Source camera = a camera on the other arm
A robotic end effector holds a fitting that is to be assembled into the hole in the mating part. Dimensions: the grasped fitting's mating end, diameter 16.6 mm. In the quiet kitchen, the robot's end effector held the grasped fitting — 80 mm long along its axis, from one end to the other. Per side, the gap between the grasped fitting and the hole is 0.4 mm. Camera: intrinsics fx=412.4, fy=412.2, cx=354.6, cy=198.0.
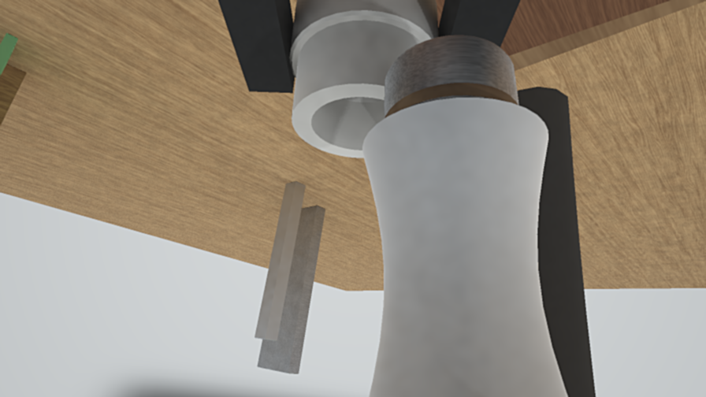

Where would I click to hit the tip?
[447, 79]
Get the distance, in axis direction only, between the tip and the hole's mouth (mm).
2.1
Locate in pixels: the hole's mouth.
[361, 126]
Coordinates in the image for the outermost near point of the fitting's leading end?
[454, 35]
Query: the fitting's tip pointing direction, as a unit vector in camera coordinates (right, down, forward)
[0.04, -0.93, 0.37]
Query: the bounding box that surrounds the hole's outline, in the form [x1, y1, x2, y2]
[311, 97, 412, 150]
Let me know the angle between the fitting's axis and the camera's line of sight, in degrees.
52
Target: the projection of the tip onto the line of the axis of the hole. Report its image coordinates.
[361, 137]
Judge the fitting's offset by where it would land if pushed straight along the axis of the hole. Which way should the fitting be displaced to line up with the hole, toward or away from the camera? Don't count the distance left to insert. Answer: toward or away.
away
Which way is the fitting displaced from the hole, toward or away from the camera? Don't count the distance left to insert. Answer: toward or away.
toward
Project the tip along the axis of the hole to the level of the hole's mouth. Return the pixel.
[446, 66]
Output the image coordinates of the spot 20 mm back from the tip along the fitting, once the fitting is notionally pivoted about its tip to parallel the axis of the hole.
[454, 222]
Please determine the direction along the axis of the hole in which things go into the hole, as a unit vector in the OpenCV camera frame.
[0.04, -0.93, 0.36]
